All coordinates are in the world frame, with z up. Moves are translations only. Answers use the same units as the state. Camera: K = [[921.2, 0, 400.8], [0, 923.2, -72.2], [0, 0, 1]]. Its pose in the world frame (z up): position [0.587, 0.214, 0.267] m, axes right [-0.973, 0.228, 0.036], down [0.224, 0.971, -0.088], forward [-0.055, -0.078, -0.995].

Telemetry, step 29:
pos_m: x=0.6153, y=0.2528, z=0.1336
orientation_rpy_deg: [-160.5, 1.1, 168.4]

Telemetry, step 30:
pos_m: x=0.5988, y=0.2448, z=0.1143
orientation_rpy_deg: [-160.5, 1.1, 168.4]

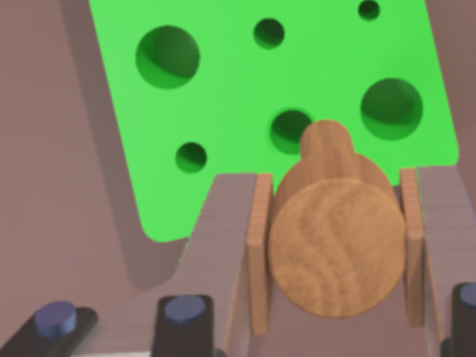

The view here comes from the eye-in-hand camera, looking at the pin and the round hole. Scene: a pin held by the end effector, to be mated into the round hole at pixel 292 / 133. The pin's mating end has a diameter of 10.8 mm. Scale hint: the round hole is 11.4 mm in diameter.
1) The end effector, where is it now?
x=0.5988, y=0.2448, z=0.1143

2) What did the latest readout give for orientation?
[-160.5, 1.1, 168.4]

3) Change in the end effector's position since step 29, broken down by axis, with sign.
x=-0.0165, y=-0.0080, z=-0.0193

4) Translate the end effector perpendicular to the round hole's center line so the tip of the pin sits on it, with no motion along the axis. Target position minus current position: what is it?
x=0.0104, y=0.0036, z=-0.0003
